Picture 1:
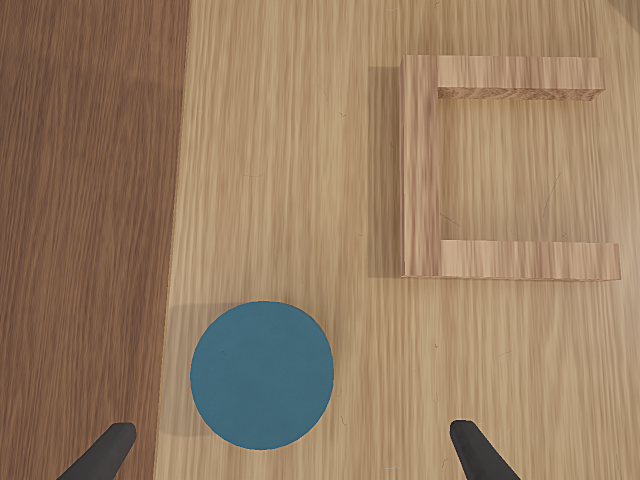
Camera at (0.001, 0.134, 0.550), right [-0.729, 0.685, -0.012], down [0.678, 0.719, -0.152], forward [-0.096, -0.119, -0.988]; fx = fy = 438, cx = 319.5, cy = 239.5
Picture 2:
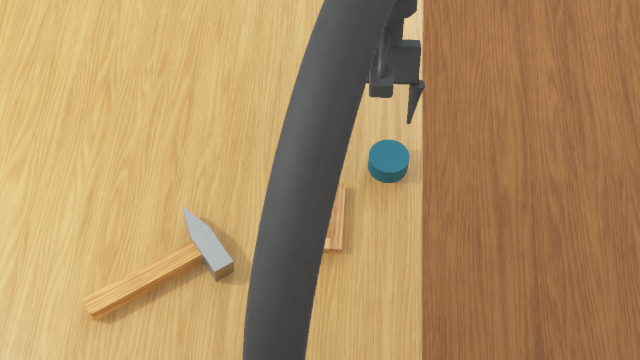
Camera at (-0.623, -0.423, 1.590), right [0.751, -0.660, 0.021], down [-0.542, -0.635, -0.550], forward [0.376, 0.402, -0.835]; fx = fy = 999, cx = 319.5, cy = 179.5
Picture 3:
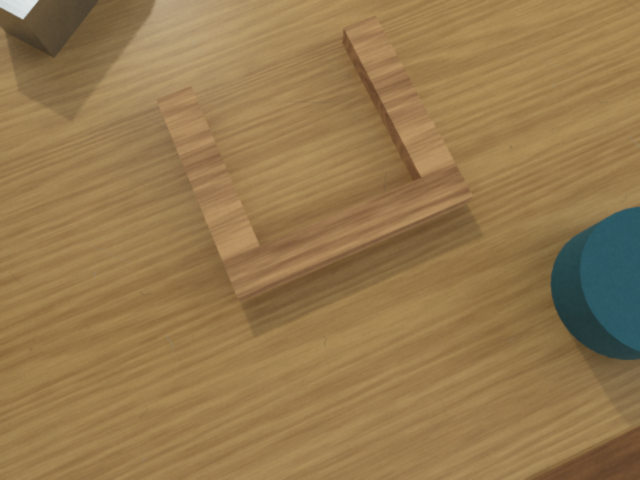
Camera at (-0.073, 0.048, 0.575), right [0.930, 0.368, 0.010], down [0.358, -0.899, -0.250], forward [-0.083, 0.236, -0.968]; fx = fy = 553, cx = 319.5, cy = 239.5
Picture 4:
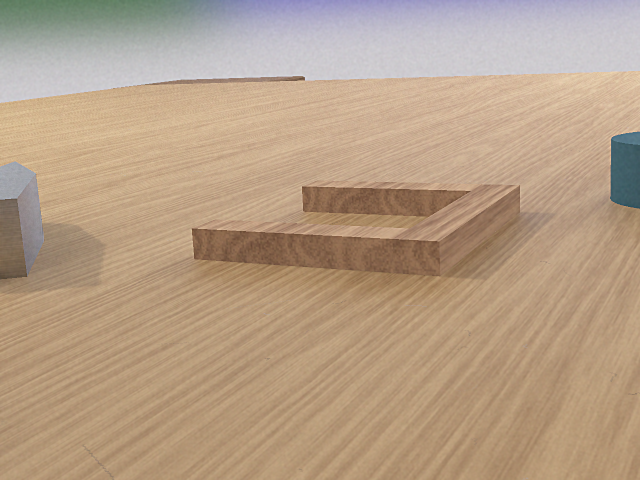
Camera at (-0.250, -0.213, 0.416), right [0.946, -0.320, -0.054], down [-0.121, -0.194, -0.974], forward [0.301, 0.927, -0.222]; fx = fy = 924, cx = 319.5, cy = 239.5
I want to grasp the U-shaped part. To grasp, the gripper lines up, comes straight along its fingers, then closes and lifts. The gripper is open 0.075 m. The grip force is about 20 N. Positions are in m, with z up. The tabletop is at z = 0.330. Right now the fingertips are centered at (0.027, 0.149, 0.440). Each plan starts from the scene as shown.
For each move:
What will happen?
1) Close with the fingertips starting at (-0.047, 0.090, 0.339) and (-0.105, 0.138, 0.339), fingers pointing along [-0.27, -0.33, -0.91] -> It's held firmly, and lifts cleanly.
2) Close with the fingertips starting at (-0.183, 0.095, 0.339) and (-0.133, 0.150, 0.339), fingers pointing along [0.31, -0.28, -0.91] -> It's held firmly, and lifts cleanly.
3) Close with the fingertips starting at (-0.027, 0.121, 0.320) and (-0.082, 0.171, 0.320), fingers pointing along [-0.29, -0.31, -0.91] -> A finger hits the U-shaped part on the way in.
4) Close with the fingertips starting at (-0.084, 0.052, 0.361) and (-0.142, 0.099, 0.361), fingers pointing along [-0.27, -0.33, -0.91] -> The fingers miss it, and close on air.
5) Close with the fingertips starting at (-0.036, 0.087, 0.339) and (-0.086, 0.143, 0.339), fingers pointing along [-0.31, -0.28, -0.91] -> It's held firmly, and lifts cleanly.
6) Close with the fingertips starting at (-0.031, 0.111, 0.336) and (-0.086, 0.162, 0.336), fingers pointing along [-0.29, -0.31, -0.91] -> It's held firmly, and lifts cleanly.
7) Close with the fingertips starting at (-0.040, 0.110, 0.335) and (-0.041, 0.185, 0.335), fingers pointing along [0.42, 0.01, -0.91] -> It slips out as the fingers close.
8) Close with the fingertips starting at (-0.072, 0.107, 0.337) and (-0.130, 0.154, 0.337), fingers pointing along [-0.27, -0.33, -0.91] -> It's held firmly, and lifts cleanly.
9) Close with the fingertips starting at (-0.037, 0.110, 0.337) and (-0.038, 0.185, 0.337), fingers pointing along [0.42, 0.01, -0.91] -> It slips out as the fingers close.
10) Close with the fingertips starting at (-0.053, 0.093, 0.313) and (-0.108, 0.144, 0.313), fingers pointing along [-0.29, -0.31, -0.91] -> A finger hits the table on the way in.
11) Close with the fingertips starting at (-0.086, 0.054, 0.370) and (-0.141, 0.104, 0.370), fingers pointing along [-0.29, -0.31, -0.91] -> The fingers miss it, and close on air.
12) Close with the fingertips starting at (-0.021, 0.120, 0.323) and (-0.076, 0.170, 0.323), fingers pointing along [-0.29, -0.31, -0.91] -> A finger hits the U-shaped part on the way in.
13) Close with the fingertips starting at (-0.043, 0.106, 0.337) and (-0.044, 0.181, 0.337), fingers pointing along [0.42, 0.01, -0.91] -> It slips out as the fingers close.
